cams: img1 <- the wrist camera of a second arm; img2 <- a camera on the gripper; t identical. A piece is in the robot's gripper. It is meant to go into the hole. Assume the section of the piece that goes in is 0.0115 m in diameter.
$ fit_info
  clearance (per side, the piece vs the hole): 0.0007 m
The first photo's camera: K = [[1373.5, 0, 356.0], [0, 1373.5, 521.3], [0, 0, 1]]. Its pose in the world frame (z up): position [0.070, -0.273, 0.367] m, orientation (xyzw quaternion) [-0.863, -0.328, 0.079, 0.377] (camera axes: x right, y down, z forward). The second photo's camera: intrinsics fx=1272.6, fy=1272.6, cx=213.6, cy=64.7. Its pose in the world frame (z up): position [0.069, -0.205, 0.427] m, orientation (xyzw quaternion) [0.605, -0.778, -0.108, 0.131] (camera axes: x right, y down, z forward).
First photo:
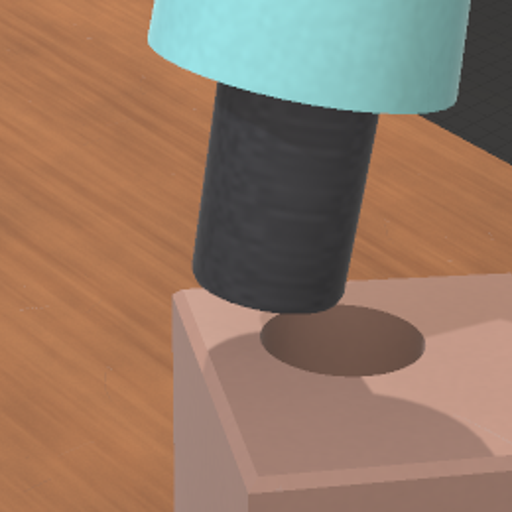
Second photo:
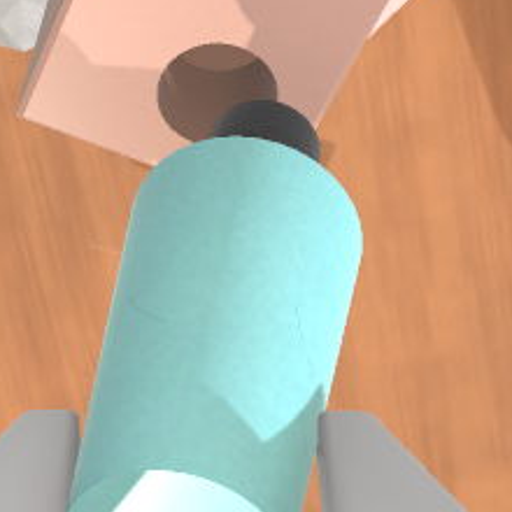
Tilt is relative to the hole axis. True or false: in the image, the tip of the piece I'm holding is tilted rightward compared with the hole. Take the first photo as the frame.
False
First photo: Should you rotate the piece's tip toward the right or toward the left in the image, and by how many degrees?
Toward the right, 7°
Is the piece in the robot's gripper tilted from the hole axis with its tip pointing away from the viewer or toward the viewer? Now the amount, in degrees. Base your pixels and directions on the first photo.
toward, 3 degrees
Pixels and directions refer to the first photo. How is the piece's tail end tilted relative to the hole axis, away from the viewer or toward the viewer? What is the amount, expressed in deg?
away, 3 degrees
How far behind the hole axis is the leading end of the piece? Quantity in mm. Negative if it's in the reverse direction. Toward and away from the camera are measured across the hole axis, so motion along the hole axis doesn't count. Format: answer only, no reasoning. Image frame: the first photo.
-0.6
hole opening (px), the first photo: [343, 338]
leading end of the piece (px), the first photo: [267, 284]
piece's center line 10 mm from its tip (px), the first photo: [289, 153]
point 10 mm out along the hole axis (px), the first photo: [350, 214]
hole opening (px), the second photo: [217, 96]
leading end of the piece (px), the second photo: [265, 145]
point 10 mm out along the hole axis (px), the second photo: [215, 149]
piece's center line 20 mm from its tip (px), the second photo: [239, 261]
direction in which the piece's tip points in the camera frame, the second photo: [0.15, -0.47, 0.87]
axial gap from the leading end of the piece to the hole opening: 4.4 mm
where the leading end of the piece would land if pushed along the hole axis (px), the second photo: [264, 122]
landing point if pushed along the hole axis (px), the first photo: [265, 338]
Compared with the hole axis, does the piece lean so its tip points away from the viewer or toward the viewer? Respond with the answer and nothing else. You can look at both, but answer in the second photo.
away
